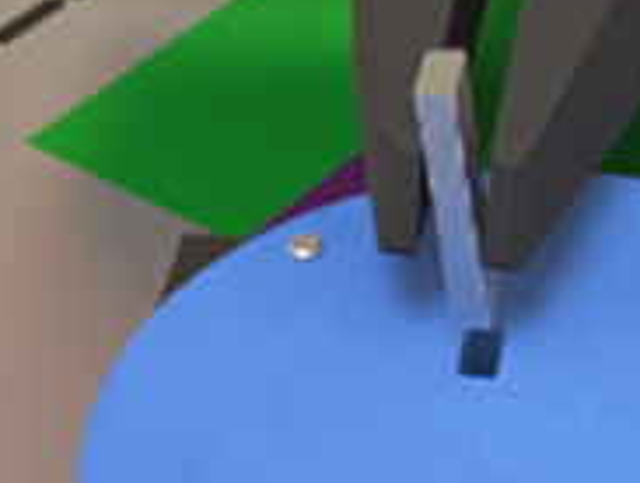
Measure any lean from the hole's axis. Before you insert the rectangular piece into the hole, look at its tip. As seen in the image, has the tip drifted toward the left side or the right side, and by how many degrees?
The right side, 9 degrees
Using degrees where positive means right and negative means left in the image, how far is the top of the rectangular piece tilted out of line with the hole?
-9°
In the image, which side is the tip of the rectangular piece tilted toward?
Right
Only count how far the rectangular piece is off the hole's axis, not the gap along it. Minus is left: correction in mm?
0.8 mm
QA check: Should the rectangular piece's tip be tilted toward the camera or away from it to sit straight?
The tip should be tilted 2° away from the camera.
